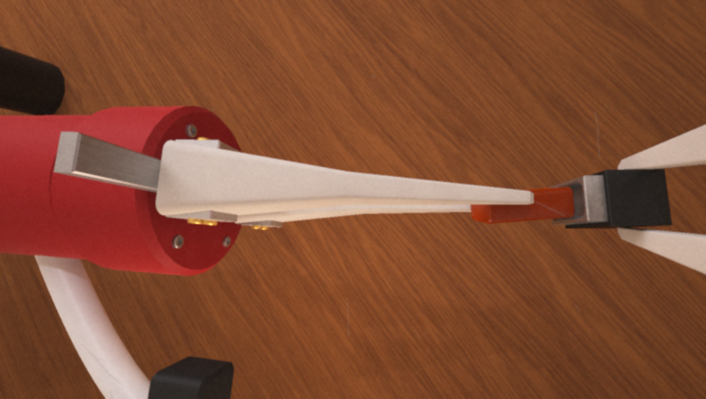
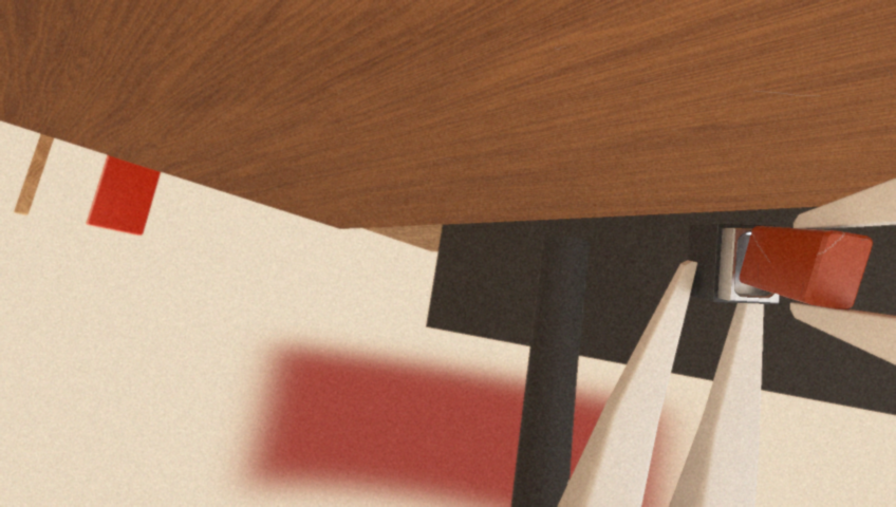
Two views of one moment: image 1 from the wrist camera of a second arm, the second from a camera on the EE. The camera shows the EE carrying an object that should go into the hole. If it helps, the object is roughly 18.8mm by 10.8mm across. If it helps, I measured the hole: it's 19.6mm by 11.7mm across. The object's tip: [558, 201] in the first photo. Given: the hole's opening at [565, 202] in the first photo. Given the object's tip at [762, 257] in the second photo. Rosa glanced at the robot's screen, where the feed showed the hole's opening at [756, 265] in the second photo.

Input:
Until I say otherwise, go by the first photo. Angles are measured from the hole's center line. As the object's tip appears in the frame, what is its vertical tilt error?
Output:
Tip tilted up

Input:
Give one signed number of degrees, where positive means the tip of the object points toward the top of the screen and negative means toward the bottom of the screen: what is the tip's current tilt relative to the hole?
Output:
4.1

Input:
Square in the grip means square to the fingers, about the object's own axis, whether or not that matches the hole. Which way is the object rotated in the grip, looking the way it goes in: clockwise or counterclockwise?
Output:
clockwise

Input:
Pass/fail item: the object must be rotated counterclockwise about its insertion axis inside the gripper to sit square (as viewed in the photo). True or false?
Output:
True

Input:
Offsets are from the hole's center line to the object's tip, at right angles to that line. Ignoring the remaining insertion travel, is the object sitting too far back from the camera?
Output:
Yes.

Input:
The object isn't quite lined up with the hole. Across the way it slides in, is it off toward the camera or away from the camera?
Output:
away

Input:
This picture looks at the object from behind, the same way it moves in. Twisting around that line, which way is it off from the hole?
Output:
Clockwise.

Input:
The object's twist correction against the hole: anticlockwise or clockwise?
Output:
The twist correction is anticlockwise.

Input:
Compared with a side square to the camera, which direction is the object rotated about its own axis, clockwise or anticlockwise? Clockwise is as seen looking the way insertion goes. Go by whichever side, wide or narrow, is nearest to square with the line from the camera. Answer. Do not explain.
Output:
clockwise

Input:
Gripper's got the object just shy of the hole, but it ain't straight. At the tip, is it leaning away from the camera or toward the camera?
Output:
Away
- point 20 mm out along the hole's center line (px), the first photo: [509, 203]
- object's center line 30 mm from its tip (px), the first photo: [479, 208]
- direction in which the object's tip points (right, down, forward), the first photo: [1.00, -0.08, -0.03]
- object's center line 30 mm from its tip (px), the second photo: [840, 271]
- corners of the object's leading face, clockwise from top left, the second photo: [753, 227], [786, 232], [770, 286], [739, 280]
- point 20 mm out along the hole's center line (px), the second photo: [809, 271]
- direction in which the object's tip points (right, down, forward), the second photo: [0.15, -0.11, 0.98]
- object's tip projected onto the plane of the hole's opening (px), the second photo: [759, 256]
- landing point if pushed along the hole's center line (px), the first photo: [561, 201]
